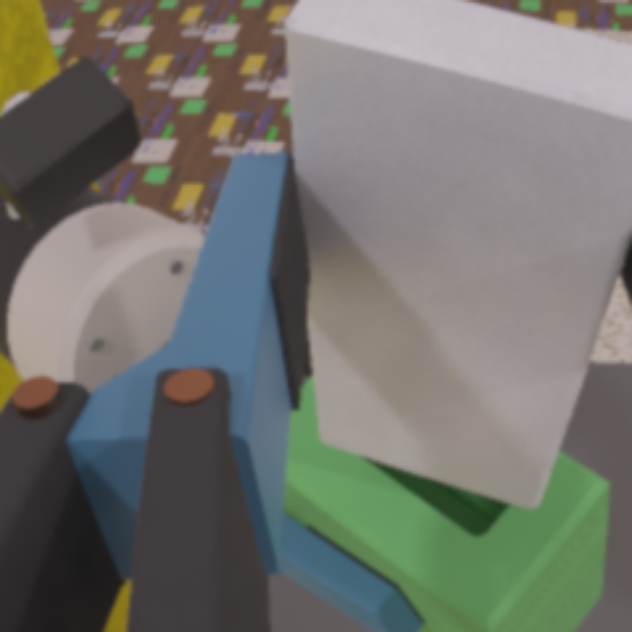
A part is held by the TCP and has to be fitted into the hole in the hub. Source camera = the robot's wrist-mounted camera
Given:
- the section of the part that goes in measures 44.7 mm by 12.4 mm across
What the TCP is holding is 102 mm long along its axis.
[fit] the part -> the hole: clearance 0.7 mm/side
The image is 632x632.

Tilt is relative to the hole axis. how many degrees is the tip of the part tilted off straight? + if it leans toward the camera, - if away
-3°
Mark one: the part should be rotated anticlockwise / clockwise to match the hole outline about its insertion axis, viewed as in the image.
clockwise
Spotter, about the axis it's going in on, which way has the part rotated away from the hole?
Counterclockwise
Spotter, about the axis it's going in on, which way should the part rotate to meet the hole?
Clockwise
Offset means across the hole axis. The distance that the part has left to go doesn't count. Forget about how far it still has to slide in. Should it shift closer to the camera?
No
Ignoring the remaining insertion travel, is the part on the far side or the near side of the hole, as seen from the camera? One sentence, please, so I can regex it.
It is on the near side.
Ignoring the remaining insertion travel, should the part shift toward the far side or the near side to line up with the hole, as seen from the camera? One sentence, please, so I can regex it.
It should shift toward the far side.
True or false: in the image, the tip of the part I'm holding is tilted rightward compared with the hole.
False
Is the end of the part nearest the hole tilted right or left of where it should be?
left
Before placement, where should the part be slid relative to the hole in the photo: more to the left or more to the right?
It should be slid more to the left.
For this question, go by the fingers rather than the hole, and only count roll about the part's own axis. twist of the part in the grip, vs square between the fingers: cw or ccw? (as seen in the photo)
cw
